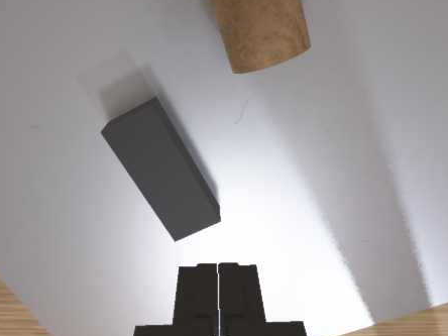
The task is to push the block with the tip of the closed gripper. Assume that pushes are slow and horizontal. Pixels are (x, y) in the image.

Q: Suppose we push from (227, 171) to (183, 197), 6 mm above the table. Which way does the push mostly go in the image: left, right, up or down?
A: left

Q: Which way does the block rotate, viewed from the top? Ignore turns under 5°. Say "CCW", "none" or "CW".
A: CW
